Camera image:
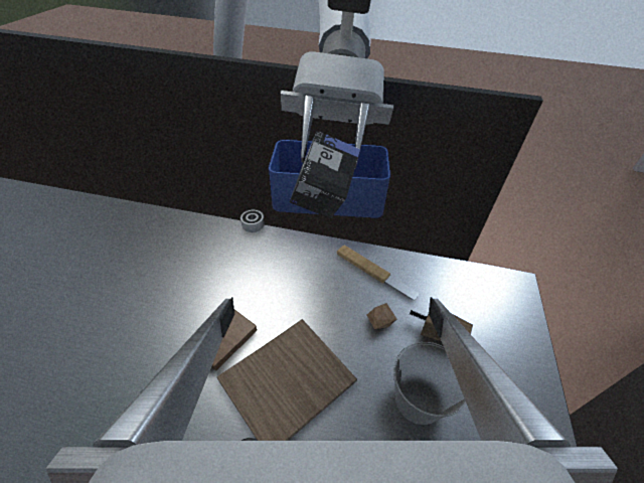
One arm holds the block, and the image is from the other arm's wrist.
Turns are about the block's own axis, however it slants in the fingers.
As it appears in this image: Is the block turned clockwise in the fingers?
Yes
